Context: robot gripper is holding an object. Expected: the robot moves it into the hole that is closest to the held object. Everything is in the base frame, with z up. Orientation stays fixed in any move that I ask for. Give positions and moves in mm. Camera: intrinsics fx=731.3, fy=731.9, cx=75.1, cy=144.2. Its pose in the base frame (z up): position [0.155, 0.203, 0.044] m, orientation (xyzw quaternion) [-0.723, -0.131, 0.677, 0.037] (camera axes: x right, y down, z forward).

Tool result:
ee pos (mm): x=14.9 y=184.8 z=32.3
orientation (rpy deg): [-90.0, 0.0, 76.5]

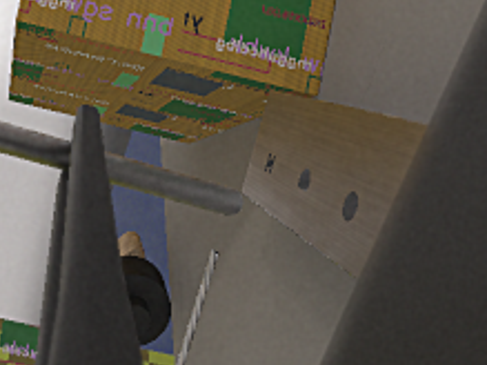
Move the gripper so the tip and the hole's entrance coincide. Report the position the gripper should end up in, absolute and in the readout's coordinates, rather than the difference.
x=12.5 y=189.4 z=9.4
